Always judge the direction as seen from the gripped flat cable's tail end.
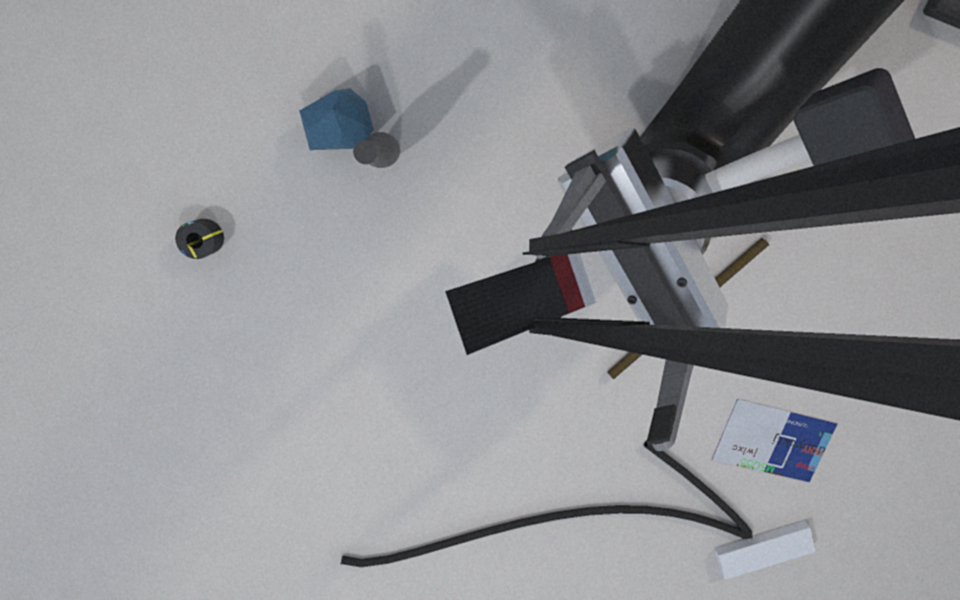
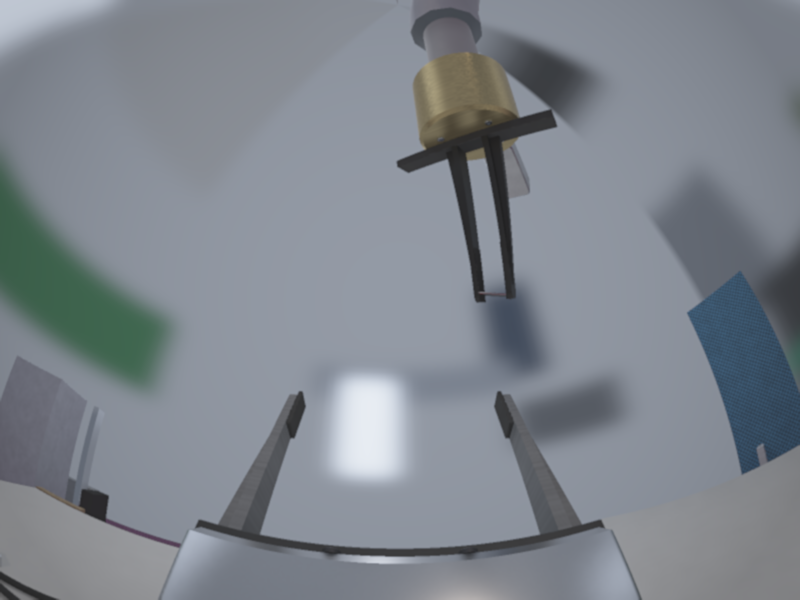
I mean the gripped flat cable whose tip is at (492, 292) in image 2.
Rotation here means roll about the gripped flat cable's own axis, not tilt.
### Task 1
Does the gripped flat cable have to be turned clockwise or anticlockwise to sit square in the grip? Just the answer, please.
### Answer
clockwise
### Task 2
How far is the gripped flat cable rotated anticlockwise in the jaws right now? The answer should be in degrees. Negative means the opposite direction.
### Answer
9
